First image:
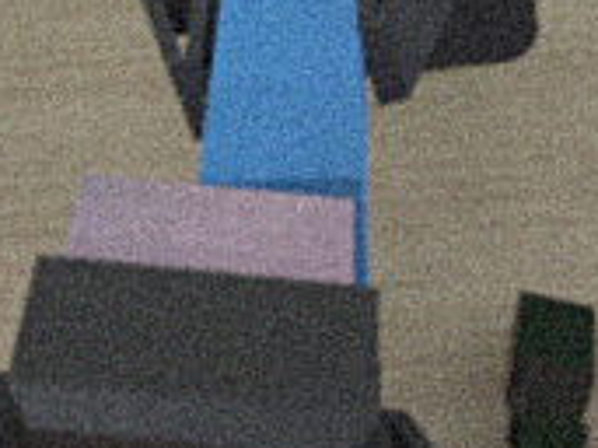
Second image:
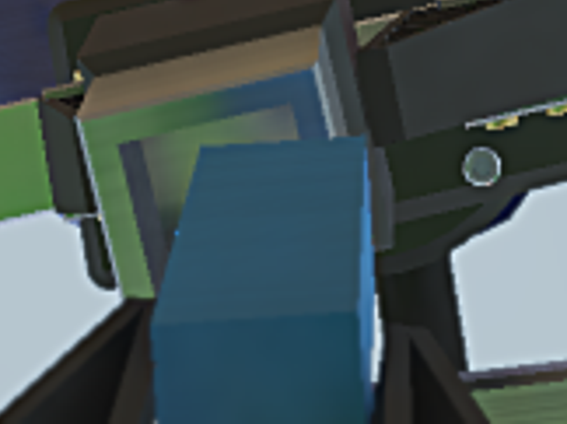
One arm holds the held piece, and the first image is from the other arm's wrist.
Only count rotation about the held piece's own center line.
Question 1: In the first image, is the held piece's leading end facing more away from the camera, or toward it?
toward
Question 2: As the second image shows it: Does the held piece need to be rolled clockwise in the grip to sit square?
yes
